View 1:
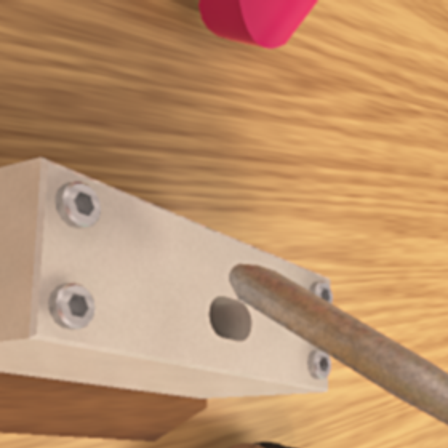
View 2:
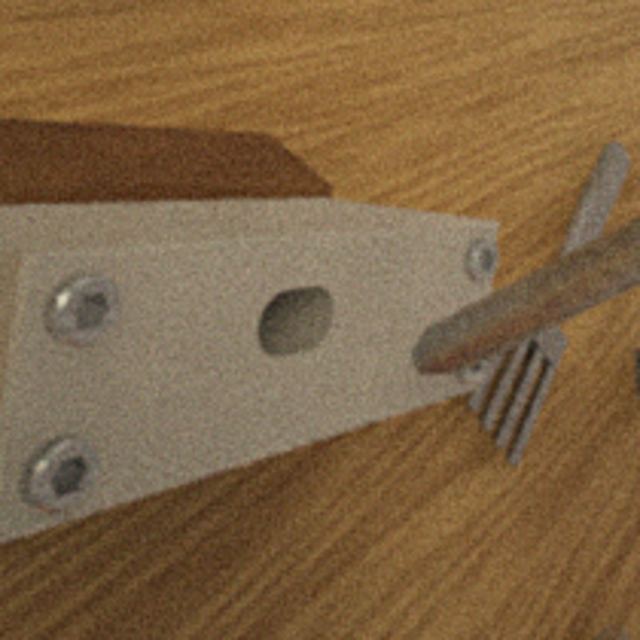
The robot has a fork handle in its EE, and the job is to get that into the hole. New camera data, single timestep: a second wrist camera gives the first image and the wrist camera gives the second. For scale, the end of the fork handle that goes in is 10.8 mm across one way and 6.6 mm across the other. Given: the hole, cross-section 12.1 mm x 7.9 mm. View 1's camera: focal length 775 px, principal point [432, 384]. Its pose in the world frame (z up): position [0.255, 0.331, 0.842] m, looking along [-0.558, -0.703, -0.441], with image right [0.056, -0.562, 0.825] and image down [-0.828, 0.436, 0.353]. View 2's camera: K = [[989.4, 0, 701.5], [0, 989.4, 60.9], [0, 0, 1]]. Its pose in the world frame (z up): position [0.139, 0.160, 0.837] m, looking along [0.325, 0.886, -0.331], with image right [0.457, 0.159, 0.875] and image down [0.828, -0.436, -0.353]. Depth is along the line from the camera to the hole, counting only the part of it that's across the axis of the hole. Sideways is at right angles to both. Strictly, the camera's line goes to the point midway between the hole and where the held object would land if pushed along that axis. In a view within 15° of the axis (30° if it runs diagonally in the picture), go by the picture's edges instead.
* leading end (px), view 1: [242, 275]
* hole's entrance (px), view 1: [231, 319]
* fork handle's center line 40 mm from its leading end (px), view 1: [427, 387]
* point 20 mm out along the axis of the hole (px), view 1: [321, 309]
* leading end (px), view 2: [428, 357]
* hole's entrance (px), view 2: [297, 320]
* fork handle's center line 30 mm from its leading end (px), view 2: [617, 262]
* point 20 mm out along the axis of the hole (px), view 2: [431, 347]
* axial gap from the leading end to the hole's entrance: 0.0115 m
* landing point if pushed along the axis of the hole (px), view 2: [358, 343]
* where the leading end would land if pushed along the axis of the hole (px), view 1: [190, 282]
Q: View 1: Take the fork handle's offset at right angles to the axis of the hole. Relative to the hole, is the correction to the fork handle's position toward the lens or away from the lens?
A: Away from the lens
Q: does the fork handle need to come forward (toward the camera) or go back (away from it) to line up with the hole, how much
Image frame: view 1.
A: back, 9.4 mm
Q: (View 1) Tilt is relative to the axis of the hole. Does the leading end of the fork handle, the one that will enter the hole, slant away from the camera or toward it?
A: away
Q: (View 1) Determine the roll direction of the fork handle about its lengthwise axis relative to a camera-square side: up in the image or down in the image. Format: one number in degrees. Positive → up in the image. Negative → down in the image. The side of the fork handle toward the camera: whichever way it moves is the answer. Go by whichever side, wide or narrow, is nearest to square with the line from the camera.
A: -9
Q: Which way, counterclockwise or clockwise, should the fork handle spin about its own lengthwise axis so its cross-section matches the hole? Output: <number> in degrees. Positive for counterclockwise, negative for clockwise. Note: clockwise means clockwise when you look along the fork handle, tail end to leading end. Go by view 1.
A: -2
